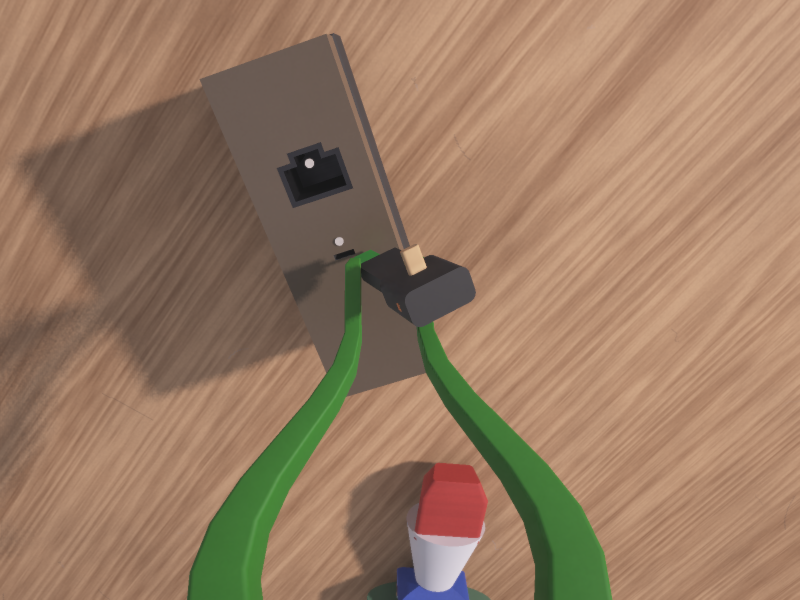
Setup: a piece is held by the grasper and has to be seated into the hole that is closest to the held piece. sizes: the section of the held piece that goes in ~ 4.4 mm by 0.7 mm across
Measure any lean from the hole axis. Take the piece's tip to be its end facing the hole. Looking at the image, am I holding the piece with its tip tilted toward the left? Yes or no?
Yes
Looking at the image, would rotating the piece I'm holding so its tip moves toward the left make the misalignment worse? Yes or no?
Yes
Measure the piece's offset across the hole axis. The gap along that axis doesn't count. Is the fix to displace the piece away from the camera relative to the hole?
Yes
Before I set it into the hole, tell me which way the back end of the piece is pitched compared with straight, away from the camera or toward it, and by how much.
Toward the camera by 11°
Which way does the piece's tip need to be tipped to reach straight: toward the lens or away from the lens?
Toward the lens, by 11°.
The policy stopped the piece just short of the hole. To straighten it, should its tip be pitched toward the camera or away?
Its tip should be pitched toward the camera.
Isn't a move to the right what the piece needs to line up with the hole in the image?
No
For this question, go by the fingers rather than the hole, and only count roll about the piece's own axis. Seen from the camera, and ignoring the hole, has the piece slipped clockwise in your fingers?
No
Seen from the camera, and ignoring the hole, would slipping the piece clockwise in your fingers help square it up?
Yes
